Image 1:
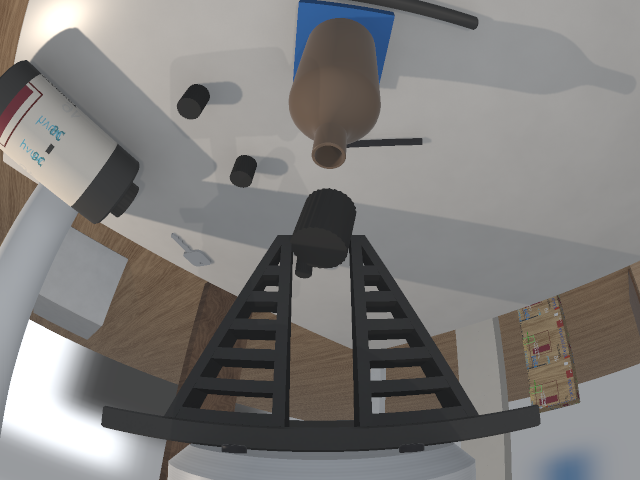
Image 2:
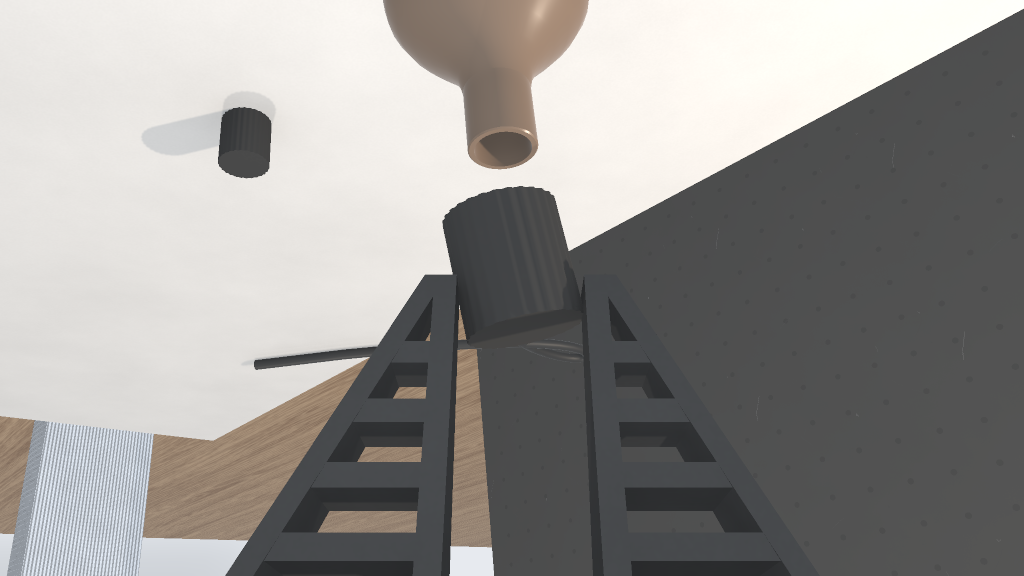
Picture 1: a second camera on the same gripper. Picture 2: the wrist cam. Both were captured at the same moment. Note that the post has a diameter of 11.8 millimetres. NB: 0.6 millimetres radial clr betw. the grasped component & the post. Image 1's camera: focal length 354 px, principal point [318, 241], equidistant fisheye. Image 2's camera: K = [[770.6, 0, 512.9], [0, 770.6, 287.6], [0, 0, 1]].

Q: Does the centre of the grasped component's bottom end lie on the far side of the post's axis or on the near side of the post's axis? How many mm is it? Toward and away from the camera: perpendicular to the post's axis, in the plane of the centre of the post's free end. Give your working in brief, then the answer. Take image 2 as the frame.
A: Image 2: leading end at [499, 213], post at [503, 149]
Image 1: leading end at [330, 209], post at [328, 156]
Let g be the gap along the axis, d the offset away from image 2's camera, and s the offset to the right in image 2
s ≈ -1.6 mm
In image 2 it looks 9.1 mm out along the axis: 0.81 g + 0.58 d = 9.1
In image 1 it looks 16.9 mm out along the axis: 0.64 g - 0.77 d + 0.08 s = 16.9
Solving: g = 17.0 mm, d = -8.0 mm
Answer: Near side, 8.0 mm
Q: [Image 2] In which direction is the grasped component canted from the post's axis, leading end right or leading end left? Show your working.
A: Leading end at [499, 213]
10 mm back along its center line: [513, 276]
If it were straight, that would be at [505, 273]
The difference has a component of 8.5 px right
At about 7.0 px/mm, that's 8.5 / 7.0 = 1.2 mm
Its tail end leans asin(1.2 / 10) = 7° that way, so its leading end points left
Answer: Left
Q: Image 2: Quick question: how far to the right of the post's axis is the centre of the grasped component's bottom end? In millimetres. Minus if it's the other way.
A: -1.6
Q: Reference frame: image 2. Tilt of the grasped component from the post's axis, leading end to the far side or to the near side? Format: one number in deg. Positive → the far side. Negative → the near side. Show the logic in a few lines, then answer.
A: If it were straight, the grasped component would be seen about 59° from end-on
It's seen about 67° from end-on
Its tail end leans 67 - 59 = 8° to the far side, so its leading end points to the near side
Answer: -8
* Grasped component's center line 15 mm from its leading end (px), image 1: [320, 241]
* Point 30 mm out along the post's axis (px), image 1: [321, 223]
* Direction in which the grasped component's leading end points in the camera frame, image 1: [0.22, -0.69, 0.69]
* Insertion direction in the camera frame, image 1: [0.09, -0.80, 0.60]
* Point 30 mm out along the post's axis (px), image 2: [520, 314]
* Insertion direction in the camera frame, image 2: [-0.09, -0.90, 0.43]
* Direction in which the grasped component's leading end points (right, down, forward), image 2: [-0.22, -0.93, 0.30]
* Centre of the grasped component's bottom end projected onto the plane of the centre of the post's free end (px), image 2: [489, 120]
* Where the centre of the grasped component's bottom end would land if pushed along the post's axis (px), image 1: [333, 174]
